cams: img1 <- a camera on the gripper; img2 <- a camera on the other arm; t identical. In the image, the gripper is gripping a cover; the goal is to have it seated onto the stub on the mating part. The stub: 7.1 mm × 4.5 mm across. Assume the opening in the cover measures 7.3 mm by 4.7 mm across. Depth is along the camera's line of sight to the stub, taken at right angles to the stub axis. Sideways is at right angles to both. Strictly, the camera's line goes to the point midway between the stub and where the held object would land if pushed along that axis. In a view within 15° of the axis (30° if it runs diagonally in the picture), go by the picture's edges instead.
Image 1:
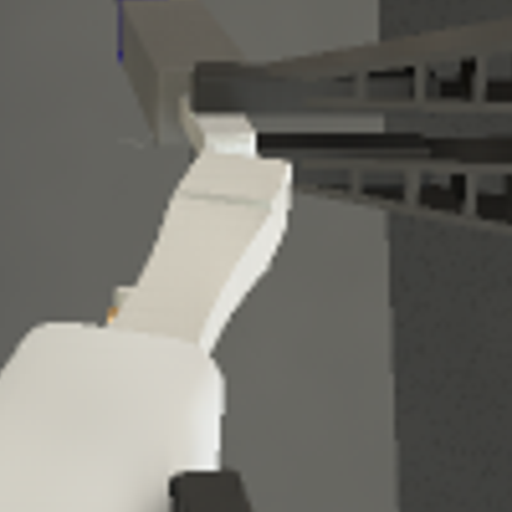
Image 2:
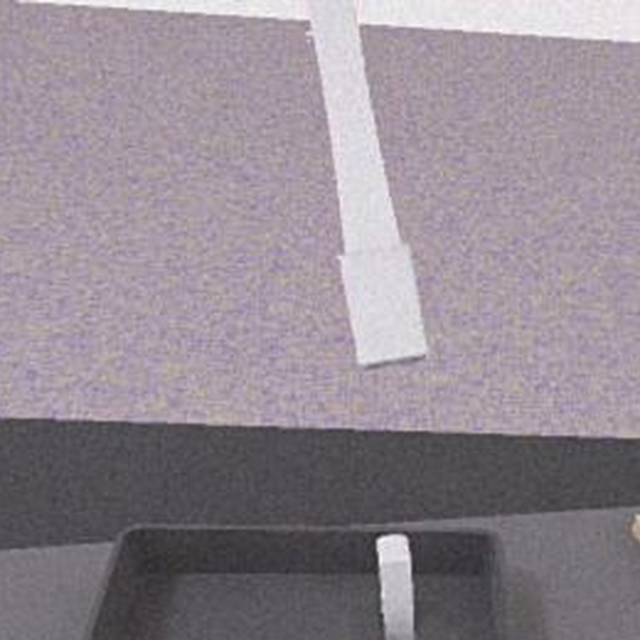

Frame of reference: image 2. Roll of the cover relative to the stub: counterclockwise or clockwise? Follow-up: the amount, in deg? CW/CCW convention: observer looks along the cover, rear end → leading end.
5° clockwise
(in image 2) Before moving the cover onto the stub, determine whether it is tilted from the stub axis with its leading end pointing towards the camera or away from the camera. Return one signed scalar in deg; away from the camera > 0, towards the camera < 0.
-20
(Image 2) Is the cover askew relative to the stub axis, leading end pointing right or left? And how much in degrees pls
7° right
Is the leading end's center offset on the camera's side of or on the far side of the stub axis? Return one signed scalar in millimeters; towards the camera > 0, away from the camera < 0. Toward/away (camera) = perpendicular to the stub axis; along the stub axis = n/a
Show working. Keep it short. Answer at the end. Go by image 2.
Image 2: leading end at x=395, y=362, stub at x=393, y=543
Image 1: leading end at x=243, y=189, stub at x=231, y=153
Let g be the gap along the axis, d the offset away from image 2's camera, and s the offset to the right in image 2
s ≈ 2.0 mm
In image 2 it looks 24.2 mm out along the axis: 0.88 g + 0.48 d = 24.2
In image 1 it looks -1.0 mm across the axis (right is positive): -0.85 d + 0.52 s = -1.0
Solving: g = 26.2 mm, d = 2.4 mm
Answer: -2.4
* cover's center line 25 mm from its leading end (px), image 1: x=198, y=272
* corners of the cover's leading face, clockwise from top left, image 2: x=359, y=366, x=427, y=354, x=428, y=359, x=367, y=370
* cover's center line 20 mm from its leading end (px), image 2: x=367, y=204
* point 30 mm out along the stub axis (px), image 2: x=378, y=340
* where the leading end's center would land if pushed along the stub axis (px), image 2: x=405, y=534
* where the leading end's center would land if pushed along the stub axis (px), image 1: x=214, y=138
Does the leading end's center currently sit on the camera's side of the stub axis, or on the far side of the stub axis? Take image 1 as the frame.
camera's side
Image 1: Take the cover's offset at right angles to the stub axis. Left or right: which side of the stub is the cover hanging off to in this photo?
left
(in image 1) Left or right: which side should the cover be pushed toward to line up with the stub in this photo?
right
